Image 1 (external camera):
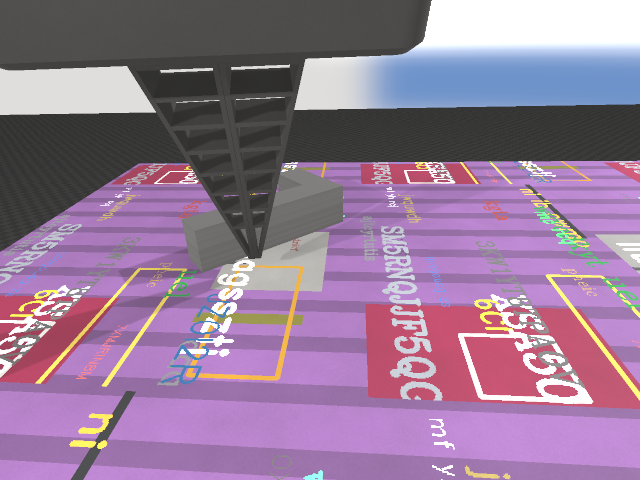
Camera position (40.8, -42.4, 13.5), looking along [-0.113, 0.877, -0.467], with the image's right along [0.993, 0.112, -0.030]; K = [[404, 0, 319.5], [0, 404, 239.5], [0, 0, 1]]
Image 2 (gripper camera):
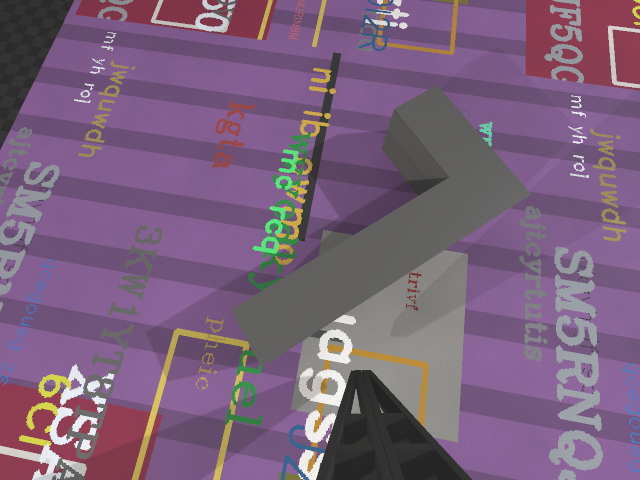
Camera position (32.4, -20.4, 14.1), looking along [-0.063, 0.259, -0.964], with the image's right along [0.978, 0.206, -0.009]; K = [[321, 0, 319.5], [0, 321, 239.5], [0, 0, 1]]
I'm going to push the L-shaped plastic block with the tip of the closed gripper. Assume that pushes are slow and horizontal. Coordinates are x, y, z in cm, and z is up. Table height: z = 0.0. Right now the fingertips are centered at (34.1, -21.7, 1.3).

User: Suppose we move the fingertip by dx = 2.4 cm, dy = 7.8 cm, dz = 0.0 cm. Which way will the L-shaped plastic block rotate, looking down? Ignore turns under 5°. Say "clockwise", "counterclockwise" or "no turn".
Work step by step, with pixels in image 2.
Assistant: The push goes from (361, 376) to (446, 198).
In image 2, it goes mostly up.
The center of mass is at (393, 230).
The push's line passes right of the center of mass.
Pushing up, right of the center of mass, turns it counterclockwise.
Answer: counterclockwise

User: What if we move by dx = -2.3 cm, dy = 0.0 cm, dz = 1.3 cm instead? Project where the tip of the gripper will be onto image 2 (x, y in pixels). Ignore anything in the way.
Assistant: (297, 366)

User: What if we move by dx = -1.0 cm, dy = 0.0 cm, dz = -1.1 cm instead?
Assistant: (334, 367)
